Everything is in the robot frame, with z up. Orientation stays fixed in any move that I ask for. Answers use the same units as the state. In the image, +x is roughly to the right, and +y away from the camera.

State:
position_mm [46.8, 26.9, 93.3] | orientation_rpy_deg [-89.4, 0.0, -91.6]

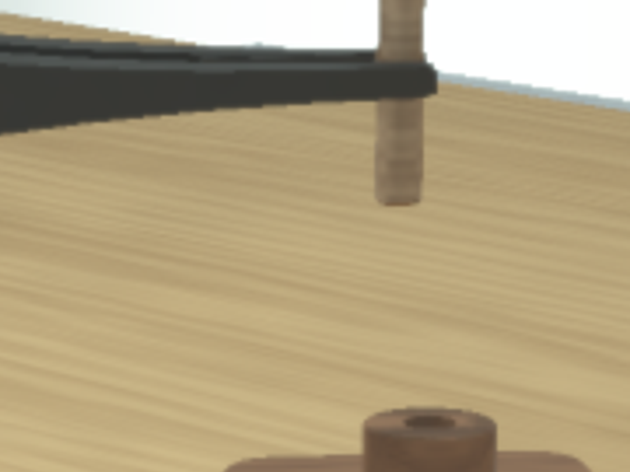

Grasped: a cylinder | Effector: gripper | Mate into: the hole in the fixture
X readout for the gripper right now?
46.8 mm

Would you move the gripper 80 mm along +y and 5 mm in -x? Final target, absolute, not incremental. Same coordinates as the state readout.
[41.8, 106.9, 93.3]
